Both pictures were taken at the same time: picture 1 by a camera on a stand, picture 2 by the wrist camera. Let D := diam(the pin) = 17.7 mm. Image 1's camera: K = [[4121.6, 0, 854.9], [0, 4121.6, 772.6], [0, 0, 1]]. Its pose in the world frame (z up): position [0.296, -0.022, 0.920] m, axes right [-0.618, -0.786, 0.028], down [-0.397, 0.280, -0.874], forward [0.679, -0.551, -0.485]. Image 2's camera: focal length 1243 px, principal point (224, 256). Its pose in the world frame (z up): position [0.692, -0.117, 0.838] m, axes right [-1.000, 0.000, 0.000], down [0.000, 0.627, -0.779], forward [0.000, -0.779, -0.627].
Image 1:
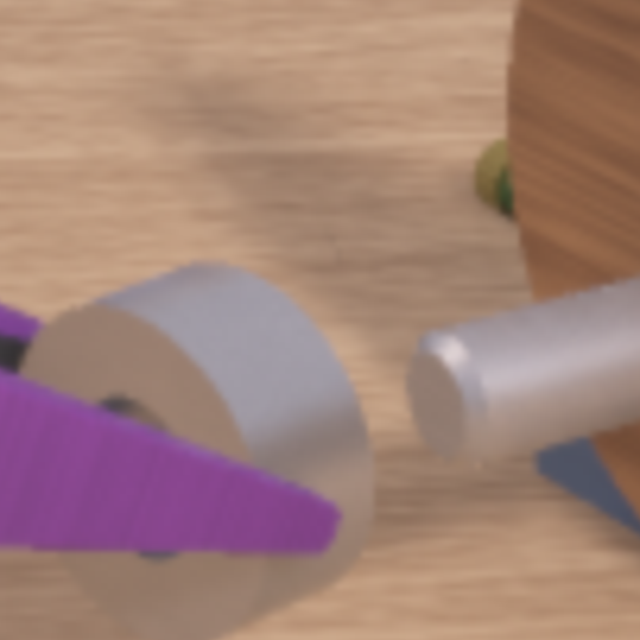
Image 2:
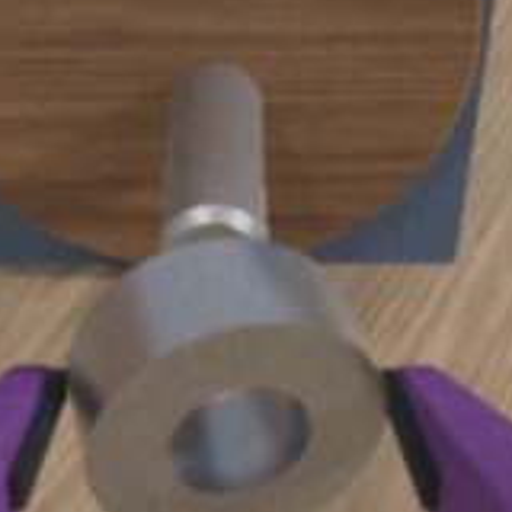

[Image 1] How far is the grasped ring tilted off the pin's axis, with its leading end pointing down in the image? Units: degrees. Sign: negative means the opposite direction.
-6
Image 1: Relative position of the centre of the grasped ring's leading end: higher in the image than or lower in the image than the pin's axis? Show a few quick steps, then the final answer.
Leading end at (249, 431), pin at (436, 404)
Gap along the axis ≈ 26.3 mm
Pushed straight on, it lands at (433, 381)
Its miss has a component of 22.7 px up in the image
Scale that way ≈ 8.13 px/mm
Offset = 22.7 / 8.13 = 2.8 mm
=> Higher
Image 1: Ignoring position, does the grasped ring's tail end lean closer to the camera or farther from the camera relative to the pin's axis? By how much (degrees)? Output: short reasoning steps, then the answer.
If it were straight, the grasped ring would be seen about 63° from end-on
It's seen about 51° from end-on
Its tail end leans 63 - 51 = 12° closer to the camera, so its leading end points farther from the camera
=> 12 deg closer
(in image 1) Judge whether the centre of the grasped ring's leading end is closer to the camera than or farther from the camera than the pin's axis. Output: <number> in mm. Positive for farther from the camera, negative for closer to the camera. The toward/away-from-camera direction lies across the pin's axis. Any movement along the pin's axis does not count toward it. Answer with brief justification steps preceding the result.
Image 1: leading end at (249, 431), pin at (436, 404)
Image 2: leading end at (209, 352), pin at (213, 255)
Let g be the gap along the axis, d the offset away from image 1's camera, and s the offset downward in image 1
s ≈ -2.8 mm
In image 1 it looks 22.4 mm out along the axis: 0.87 g + 0.49 d = 22.4
In image 2 it looks -0.5 mm across the axis (right is positive): -0.88 d + 0.47 s = -0.5
Solving: g = 26.3 mm, d = -0.9 mm
=> -0.9
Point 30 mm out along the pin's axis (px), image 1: (226, 462)
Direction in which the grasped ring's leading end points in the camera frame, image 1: [0.62, -0.36, 0.70]
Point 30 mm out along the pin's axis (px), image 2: (212, 384)
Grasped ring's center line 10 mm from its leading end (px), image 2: (225, 400)
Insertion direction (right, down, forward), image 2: [0.00, -0.63, 0.78]
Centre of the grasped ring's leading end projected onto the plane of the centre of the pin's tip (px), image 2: (210, 241)
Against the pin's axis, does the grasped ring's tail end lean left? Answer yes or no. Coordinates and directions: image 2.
No
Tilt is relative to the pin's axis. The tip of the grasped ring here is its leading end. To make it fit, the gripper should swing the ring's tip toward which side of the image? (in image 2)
Right
